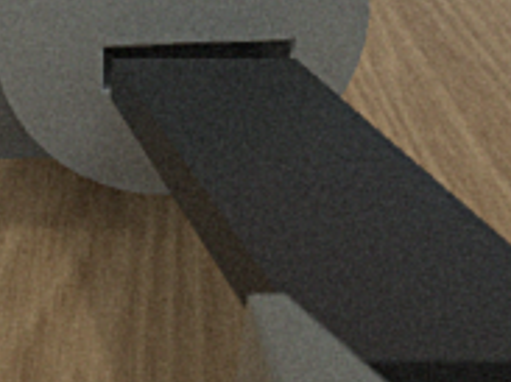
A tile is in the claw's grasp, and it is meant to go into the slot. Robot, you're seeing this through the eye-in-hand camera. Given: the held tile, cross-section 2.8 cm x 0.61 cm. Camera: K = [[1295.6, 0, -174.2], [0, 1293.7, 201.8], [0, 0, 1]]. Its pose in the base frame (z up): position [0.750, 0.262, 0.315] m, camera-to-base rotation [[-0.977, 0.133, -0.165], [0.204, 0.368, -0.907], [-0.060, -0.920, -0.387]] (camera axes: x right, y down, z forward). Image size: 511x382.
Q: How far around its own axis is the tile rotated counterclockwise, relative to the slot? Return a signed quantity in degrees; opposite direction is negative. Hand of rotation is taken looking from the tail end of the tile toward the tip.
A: -3

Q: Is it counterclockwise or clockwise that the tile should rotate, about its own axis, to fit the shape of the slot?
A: Counterclockwise

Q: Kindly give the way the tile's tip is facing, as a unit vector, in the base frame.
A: [-0.20, -0.98, 0.00]

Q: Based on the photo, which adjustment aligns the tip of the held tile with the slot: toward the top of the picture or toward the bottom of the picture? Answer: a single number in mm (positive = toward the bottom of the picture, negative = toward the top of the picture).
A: 0.0

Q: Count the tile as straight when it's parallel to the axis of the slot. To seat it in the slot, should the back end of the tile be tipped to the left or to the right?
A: left

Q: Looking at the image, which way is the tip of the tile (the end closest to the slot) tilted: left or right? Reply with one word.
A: left

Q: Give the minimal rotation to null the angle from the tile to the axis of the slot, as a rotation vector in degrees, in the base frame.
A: [0, 0, -4]
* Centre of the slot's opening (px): (196, 66)
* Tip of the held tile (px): (202, 78)
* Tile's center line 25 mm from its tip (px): (251, 133)
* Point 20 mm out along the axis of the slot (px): (222, 106)
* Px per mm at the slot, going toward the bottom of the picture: 6.1
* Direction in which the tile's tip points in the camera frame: [0.00, -0.39, 0.92]
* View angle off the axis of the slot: 20 deg
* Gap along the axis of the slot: 6.2 mm
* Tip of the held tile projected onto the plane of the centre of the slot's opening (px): (194, 66)
